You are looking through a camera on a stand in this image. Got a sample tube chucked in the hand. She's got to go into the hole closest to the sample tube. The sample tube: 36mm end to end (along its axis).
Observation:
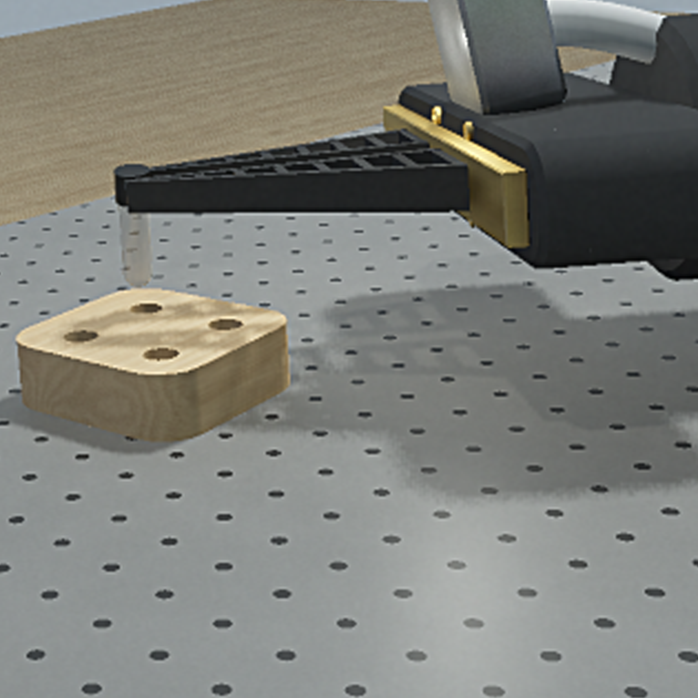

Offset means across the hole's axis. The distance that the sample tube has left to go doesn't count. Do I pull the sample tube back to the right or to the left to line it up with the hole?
right
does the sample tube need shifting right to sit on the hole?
yes
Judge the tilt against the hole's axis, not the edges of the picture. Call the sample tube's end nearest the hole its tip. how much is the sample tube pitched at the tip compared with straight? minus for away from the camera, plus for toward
-9°
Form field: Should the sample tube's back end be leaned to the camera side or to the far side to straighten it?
The back end should be leaned 9° to the far side.
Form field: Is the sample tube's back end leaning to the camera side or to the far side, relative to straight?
The back end leans 9° to the camera side.
